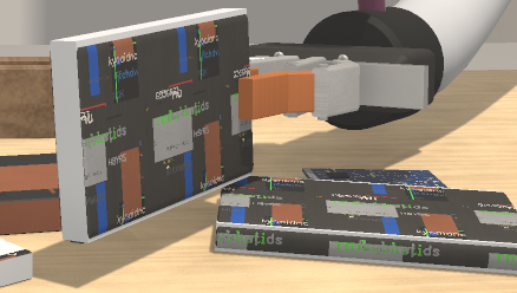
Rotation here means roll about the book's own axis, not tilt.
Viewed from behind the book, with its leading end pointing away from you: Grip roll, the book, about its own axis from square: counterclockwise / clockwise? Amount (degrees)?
clockwise, 1.2°
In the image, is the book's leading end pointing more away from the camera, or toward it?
toward
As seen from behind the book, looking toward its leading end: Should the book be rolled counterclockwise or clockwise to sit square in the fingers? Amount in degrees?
counterclockwise, 1.2°
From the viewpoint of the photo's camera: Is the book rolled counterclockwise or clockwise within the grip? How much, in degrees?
counterclockwise, 1.2°
